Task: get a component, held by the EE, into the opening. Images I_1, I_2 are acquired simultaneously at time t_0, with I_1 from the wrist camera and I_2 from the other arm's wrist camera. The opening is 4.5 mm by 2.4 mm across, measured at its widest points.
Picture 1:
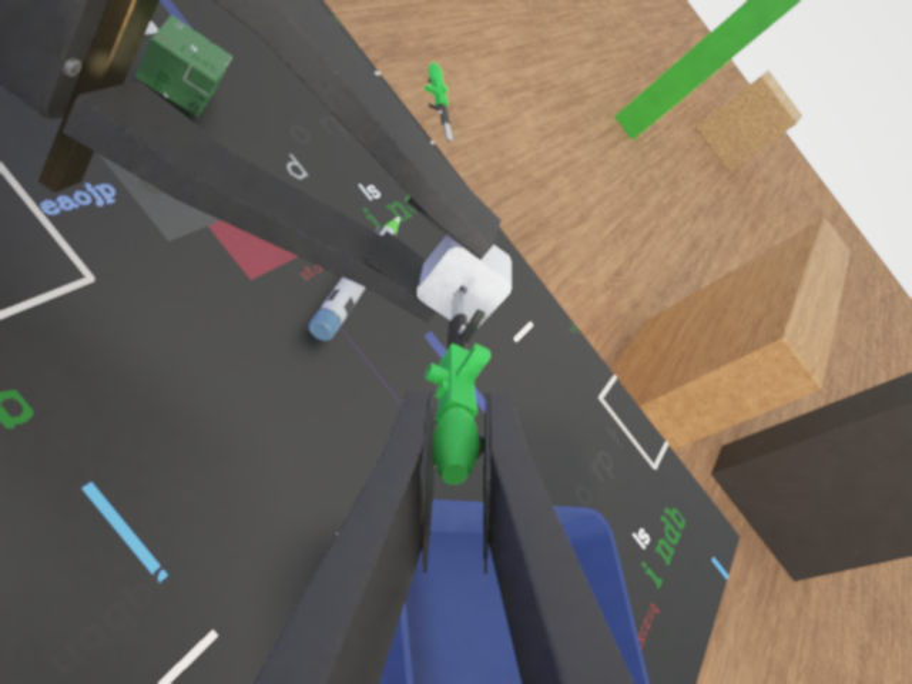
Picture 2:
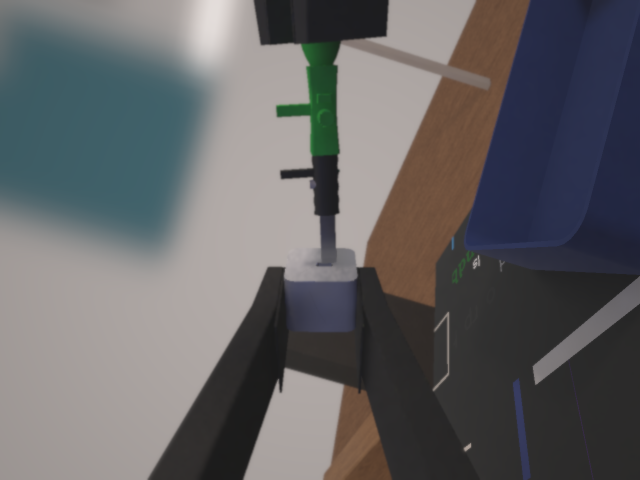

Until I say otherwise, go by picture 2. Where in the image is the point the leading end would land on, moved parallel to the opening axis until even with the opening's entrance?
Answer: [328, 263]
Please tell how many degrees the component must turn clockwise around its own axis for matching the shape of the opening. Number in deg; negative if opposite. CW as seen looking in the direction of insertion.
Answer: 8
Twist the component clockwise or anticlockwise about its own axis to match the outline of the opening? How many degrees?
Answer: 8 deg clockwise
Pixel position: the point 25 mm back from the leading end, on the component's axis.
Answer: [325, 174]
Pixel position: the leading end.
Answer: [328, 261]
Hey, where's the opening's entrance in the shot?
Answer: [324, 264]
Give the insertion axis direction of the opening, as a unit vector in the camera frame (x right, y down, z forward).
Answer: [0.01, 0.91, 0.41]
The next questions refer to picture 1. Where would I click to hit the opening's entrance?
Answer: [460, 292]
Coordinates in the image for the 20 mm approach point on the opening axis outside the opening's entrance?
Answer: [455, 330]
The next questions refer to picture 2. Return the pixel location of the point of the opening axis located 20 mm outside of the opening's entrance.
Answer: [324, 197]
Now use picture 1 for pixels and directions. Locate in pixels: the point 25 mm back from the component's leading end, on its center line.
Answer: [457, 346]
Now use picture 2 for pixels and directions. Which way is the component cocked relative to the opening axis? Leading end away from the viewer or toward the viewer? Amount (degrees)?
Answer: 3 deg toward
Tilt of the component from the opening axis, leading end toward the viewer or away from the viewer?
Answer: toward
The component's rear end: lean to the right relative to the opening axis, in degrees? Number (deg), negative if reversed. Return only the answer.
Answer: -2
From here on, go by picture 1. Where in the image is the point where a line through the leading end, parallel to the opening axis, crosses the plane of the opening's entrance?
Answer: [458, 295]
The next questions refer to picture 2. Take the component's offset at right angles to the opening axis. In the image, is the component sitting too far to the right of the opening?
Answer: Yes
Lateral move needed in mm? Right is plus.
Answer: -1.2 mm
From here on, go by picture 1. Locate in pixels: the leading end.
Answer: [458, 296]
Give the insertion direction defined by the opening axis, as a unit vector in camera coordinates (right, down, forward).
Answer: [0.06, -0.54, 0.84]
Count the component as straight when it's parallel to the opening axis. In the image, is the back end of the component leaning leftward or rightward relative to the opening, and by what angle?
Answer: Rightward, 3°
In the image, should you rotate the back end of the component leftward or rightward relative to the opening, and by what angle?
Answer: Leftward, 3°
